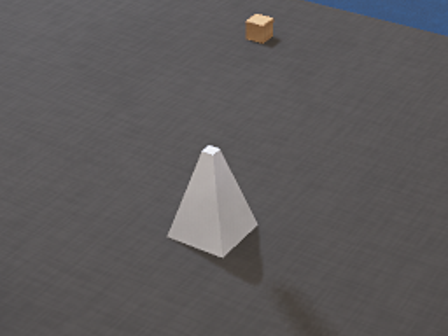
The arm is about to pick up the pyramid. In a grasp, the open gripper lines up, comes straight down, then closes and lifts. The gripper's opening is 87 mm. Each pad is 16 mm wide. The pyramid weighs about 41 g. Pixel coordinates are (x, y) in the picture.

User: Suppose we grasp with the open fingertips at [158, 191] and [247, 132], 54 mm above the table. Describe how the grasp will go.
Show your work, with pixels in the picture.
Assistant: Way in: clear.
The fingers overlap it by 8 mm from their tips.
Width at the pads: 12 mm
Once gripped, the pads press on it about 15° from head-on.
Weight: about 41 g
Center of mass: [212, 207], 1 mm horizontally from the middle of where it's gripped
The pads can hold that.
Answer: It's held firmly, and lifts cleanly.
